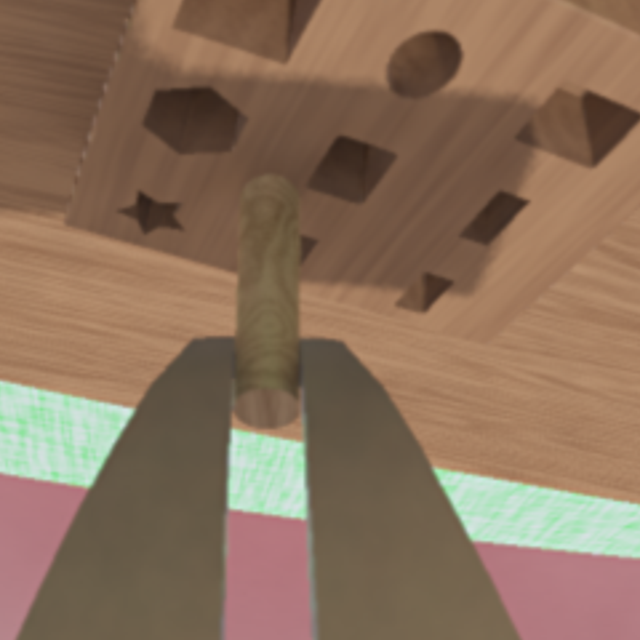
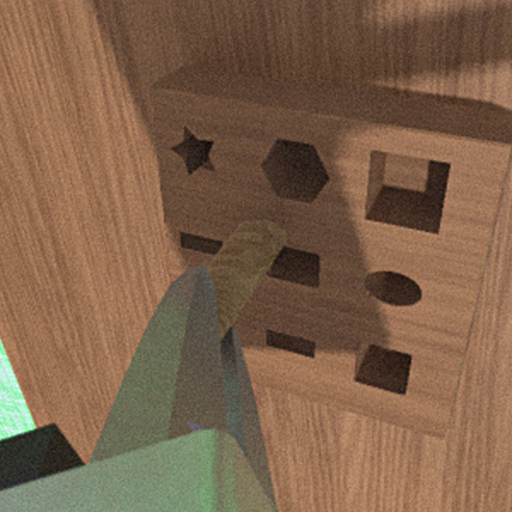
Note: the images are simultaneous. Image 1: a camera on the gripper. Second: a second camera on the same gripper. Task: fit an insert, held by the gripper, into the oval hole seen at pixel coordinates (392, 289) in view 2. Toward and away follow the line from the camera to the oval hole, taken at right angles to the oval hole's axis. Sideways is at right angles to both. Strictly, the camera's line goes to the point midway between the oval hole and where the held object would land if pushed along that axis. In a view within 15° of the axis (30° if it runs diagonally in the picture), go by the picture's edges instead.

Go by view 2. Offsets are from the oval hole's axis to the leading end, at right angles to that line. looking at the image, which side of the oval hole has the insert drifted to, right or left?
left

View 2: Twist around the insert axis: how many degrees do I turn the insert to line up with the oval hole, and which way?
18°, clockwise

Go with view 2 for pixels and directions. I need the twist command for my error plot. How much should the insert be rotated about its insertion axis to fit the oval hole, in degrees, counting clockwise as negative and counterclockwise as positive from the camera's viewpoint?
-18°

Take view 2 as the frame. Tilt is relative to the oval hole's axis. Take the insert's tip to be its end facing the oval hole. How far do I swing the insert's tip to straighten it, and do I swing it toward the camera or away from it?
5°, away from the camera
